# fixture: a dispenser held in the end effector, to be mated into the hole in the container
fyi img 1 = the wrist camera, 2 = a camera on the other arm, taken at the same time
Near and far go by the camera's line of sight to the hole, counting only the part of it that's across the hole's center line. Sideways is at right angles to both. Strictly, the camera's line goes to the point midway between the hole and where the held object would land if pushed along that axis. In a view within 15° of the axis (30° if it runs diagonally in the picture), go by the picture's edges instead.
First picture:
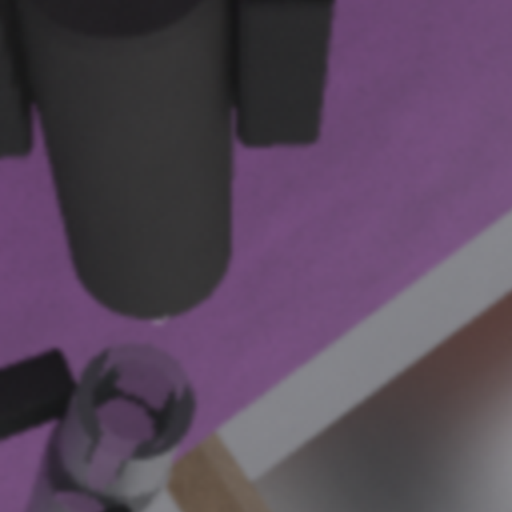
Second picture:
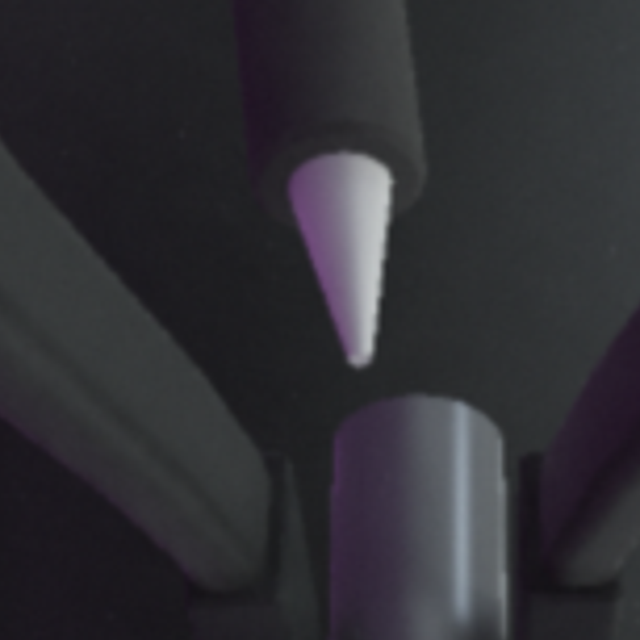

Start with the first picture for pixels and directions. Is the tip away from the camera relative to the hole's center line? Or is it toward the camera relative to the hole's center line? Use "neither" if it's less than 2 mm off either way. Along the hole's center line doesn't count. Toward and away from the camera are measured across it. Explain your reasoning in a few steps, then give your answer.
The first picture: tip at (158, 314), hole at (135, 400)
The second picture: tip at (359, 359), hole at (418, 448)
Let g be the gap along the axis, d the offset away from the first picture's camera, and s the offset to the right in the first picture
s ≈ -2.0 mm
In the first picture it looks 12.0 mm out along the axis: 0.31 g + 0.95 d + 0.01 s = 12.0
In the second picture it looks 9.5 mm out along the axis: 0.81 g - 0.45 d - 0.38 s = 9.5
Solving: g = 15.1 mm, d = 7.7 mm
Answer: Away
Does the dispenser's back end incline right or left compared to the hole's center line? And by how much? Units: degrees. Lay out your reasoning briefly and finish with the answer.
Tip at (158, 314)
50 mm back along its center line: (139, 139)
If it were straight, that would be at (228, 156)
The difference has a component of 87.6 px left
At about 9.31 px/mm, that's 87.6 / 9.31 = 9.4 mm
Its back end leans asin(9.4 / 50) = 11° that way, so its tip points right
Answer: Left, 11°
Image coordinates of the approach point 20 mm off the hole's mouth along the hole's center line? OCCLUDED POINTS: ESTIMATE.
(156, 357)
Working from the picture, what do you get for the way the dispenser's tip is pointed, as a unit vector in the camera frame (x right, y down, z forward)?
[0.04, 0.45, 0.89]
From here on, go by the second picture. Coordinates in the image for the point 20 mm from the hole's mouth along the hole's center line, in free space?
(419, 296)
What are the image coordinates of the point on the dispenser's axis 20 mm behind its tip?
(341, 201)
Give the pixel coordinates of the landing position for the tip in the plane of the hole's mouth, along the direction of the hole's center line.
(357, 473)
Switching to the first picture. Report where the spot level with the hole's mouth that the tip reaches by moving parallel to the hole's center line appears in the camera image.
(143, 348)
